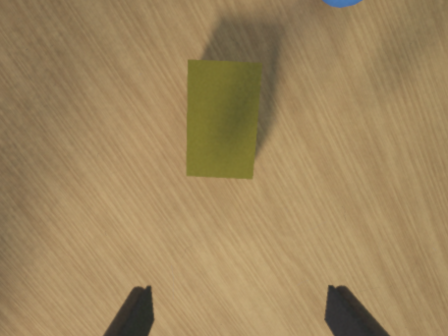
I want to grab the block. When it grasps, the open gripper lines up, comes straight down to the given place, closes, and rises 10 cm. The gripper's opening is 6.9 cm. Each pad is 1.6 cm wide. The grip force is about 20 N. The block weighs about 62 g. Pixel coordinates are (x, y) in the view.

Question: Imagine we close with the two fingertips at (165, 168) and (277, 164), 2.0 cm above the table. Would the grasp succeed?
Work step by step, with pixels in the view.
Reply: Way in: clear.
The fingers overlap it by 0.9 cm from their tips.
Width at the pads: 3.9 cm
Once gripped, the pads press on it head-on.
Weight: about 62 g
Center of mass: (222, 124), 2.6 cm horizontally from the middle of where it's gripped
The pads can hold that.
Answer: Yes
